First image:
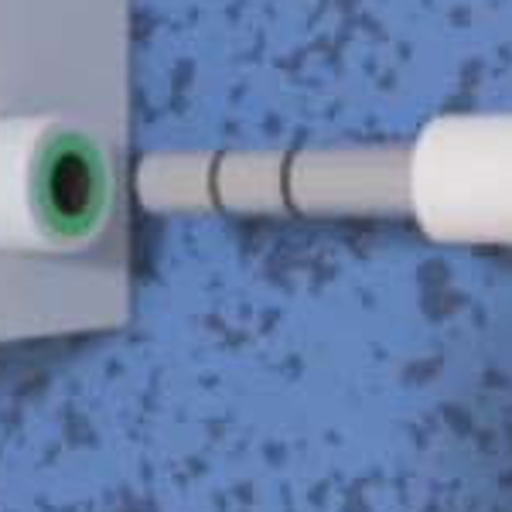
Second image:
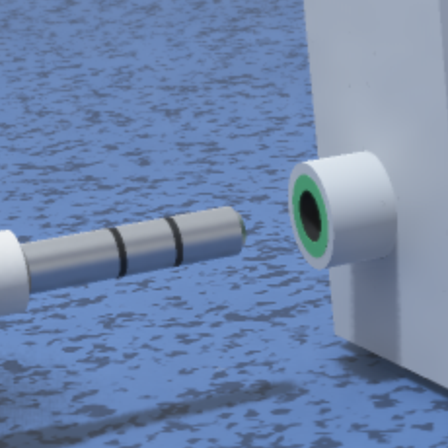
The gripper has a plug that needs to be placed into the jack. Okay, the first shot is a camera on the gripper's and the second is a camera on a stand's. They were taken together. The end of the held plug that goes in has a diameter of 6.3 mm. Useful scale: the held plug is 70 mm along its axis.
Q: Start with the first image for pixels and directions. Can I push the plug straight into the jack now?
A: Yes. It's lined up and straight, so guide it straight in.
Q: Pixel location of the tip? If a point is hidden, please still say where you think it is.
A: (149,182)
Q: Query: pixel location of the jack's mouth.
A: (71,184)
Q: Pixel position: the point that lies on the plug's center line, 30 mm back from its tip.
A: (441,179)
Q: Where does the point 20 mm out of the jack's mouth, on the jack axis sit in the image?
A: (236,183)
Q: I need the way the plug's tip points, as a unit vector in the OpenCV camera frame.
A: [-0.72, 0.00, 0.69]
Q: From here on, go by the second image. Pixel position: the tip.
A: (239,229)
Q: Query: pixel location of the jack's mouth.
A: (310,216)
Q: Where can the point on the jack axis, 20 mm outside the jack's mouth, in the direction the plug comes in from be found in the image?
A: (166,243)
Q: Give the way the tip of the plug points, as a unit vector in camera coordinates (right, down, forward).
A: [0.88, -0.19, 0.42]
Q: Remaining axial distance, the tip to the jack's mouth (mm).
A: 10 mm
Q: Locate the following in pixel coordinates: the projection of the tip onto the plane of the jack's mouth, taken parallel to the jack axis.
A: (311,216)
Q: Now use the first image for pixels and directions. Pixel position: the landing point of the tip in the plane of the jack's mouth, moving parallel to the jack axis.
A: (70,182)
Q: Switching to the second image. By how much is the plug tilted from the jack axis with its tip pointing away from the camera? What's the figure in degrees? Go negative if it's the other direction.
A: 0
